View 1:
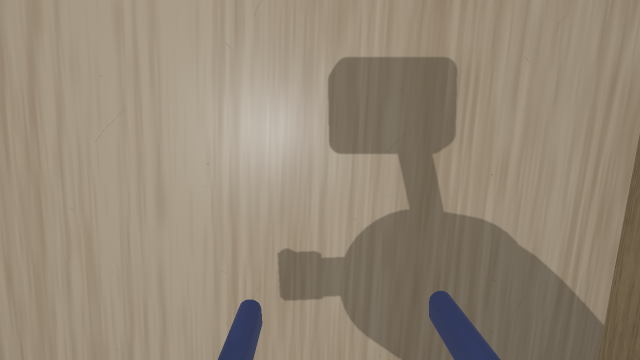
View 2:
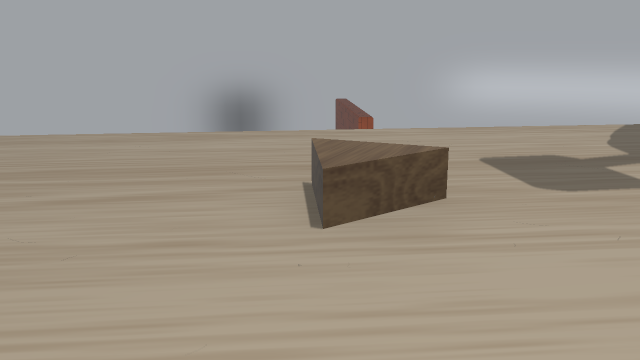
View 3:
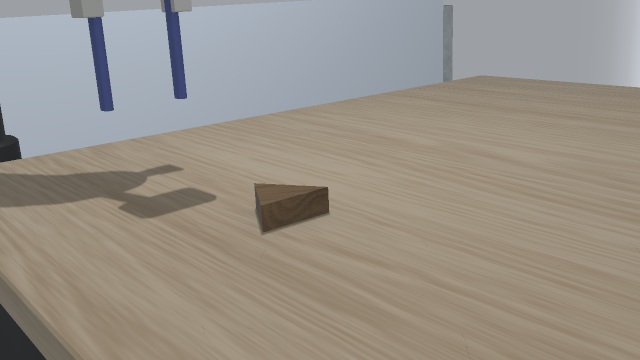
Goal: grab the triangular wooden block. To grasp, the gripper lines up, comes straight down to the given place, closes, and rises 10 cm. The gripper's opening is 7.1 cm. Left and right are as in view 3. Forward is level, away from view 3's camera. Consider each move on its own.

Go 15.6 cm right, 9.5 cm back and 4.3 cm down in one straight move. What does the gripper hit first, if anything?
Nothing

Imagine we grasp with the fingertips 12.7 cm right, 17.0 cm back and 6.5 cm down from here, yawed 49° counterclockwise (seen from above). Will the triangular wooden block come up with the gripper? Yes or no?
No
